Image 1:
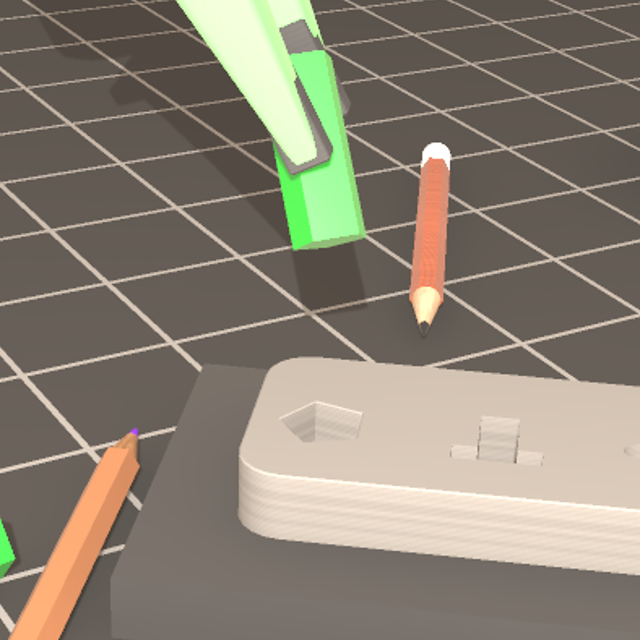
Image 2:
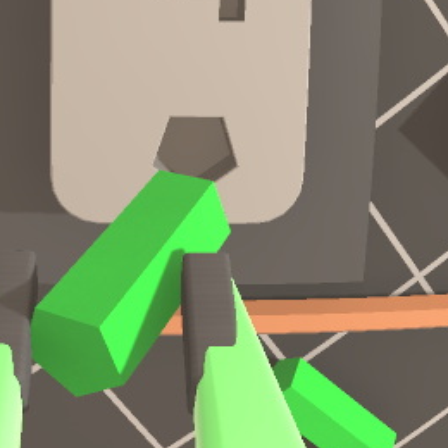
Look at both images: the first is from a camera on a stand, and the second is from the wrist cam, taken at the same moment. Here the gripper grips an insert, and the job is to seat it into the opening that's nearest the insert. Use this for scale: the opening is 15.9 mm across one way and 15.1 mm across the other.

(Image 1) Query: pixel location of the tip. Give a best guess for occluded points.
(331, 242)
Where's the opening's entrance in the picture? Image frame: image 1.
(323, 422)
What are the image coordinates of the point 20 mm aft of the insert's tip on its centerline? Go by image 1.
(311, 135)
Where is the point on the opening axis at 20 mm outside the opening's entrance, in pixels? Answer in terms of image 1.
(327, 327)
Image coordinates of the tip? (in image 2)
(186, 209)
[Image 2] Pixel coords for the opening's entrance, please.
(195, 152)
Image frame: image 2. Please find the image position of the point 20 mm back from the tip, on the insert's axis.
(125, 287)
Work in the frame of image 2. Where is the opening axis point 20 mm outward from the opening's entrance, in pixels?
(206, 180)
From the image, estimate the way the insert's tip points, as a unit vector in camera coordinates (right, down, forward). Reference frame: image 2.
[0.44, -0.38, 0.81]
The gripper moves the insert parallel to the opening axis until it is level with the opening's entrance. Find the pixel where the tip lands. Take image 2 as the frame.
(171, 154)
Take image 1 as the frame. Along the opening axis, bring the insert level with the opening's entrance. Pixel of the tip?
(325, 411)
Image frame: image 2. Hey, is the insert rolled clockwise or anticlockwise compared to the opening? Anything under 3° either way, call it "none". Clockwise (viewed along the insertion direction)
none
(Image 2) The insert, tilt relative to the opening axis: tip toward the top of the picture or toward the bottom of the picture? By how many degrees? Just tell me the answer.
16° up
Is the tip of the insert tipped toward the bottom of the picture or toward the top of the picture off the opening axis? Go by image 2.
up
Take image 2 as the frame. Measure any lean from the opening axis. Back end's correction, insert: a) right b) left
a
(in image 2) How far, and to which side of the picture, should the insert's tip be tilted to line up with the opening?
28° to the left
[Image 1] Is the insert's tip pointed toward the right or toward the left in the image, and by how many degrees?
Toward the right, 13°
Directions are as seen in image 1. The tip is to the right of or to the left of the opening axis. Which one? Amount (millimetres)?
0.2 mm right
